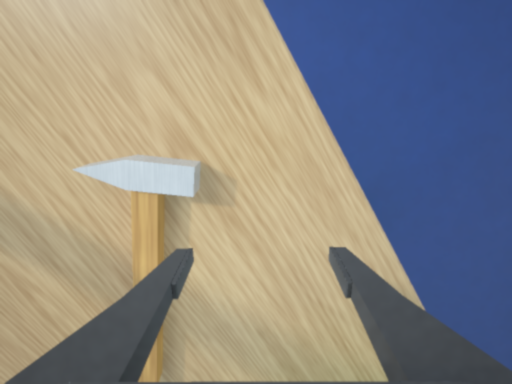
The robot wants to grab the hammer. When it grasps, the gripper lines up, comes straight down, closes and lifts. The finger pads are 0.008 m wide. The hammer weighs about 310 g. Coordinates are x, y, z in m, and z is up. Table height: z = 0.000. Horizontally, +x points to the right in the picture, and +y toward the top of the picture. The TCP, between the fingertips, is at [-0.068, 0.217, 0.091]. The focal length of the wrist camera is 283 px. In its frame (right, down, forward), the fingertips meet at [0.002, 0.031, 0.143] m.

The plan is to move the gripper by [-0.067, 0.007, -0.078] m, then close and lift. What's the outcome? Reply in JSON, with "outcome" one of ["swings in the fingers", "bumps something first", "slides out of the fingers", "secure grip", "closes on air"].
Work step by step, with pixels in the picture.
Open fingertips: [128, 194] and [217, 193]
Their height above the table: 0.013 m
Way in: clear.
The fingers overlap it by 0.009 m from their tips.
Width at the pads: 0.048 m
Once gripped, the pads press on it about 5° from head-on.
Weight: about 310 g
Center of mass: [150, 191], 0.014 m horizontally from the middle of where it's gripped
The pads can hold that.
Answer: {"outcome": "secure grip"}
